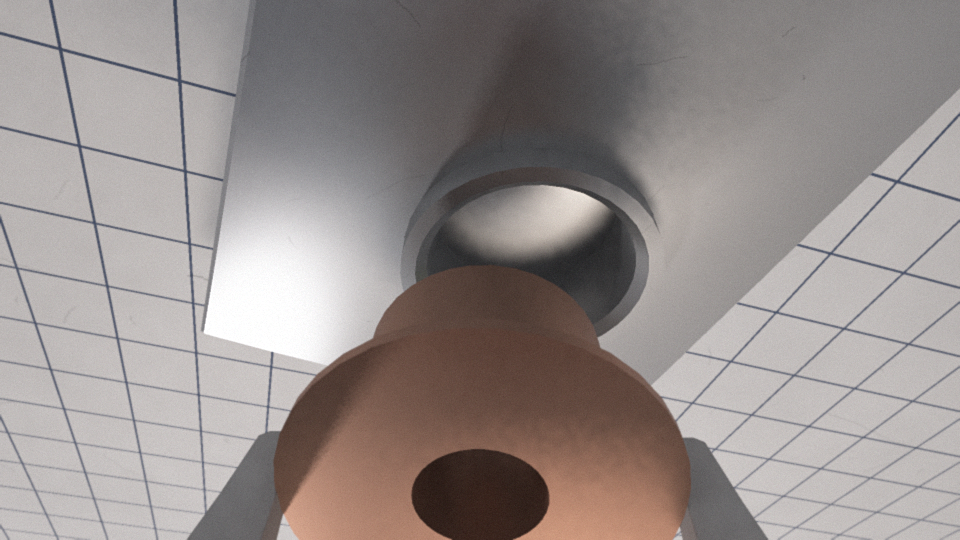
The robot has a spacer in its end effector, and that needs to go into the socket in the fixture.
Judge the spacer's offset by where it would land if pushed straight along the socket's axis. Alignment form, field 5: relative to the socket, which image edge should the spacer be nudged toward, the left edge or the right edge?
Right edge
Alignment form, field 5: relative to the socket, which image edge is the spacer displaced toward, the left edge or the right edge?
Left edge
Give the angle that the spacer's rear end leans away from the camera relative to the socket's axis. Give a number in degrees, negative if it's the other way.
-13.4
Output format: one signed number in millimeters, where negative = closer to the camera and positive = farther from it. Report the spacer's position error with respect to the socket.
4.3
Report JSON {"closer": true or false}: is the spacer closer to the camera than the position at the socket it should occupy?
{"closer": false}
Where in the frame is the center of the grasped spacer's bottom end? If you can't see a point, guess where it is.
(485, 366)
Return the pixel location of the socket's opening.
(531, 280)
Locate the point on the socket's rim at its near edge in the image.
(531, 191)
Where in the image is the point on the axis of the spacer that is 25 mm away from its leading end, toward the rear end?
(480, 481)
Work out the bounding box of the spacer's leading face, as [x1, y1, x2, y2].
[371, 265, 599, 449]
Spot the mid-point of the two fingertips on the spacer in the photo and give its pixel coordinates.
(481, 440)
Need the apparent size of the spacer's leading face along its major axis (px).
229 px
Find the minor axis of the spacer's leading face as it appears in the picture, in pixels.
184 px
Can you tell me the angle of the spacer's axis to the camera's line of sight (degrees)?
37.9 degrees
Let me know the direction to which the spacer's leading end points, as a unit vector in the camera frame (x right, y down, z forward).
[0.03, -0.47, 0.88]
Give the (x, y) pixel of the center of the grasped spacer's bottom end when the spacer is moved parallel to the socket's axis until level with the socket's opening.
(485, 297)
